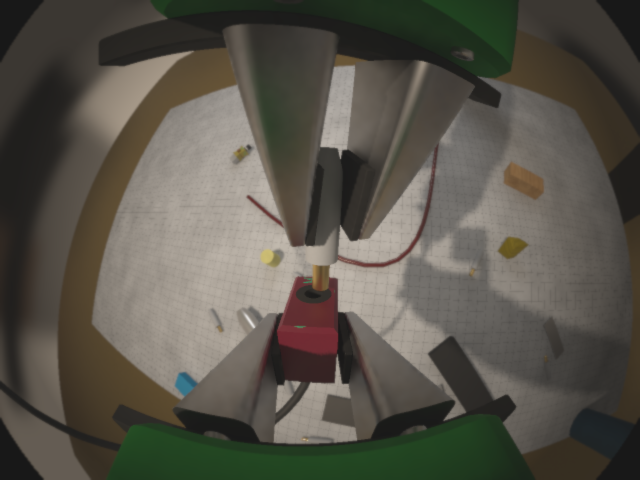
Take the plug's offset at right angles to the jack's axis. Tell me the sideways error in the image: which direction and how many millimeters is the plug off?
Right, 2.2 mm
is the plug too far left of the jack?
no
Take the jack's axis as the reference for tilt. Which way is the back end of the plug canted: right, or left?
It's canted right.
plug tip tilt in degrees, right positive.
-2
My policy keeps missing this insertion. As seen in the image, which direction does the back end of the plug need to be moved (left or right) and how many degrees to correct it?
Left, 2 degrees
